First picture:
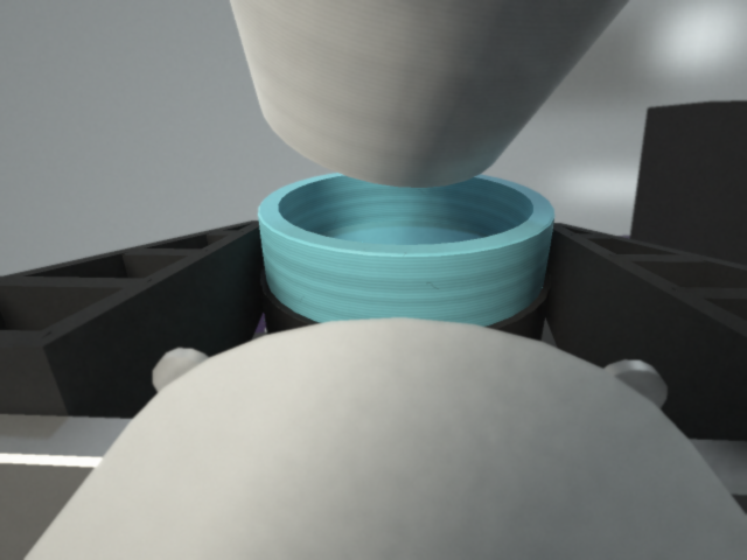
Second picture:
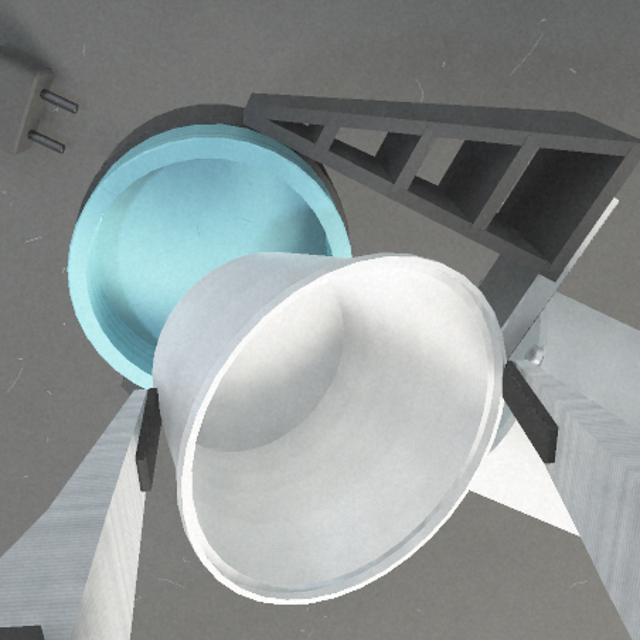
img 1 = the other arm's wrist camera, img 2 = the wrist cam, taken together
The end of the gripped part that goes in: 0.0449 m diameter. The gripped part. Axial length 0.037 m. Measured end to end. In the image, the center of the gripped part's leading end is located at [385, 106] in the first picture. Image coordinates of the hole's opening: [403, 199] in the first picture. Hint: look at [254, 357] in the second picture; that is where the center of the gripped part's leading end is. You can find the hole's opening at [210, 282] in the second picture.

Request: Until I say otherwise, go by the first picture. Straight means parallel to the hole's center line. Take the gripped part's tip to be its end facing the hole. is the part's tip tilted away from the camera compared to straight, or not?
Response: yes
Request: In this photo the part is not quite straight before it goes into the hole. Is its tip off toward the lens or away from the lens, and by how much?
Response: Away from the lens, 24°
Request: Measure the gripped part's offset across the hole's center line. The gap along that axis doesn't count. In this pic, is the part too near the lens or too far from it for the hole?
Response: Too near
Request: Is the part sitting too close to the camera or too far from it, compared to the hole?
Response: Too close
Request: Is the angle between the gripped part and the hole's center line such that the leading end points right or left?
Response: Left
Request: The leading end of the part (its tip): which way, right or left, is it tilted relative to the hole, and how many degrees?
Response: Left, 12°
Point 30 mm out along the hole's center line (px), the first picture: [406, 50]
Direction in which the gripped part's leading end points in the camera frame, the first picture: [-0.17, 0.62, 0.77]
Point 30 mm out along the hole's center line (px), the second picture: [206, 340]
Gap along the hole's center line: 20.8 mm
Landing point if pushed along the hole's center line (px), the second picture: [251, 315]
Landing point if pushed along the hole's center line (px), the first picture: [386, 215]
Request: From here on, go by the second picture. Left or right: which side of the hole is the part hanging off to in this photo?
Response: right
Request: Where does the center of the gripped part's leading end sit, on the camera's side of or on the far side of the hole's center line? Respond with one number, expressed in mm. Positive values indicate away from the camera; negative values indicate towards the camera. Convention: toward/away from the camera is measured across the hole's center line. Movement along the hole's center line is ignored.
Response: +8.3
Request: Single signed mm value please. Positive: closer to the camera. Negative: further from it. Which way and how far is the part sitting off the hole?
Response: -8.3
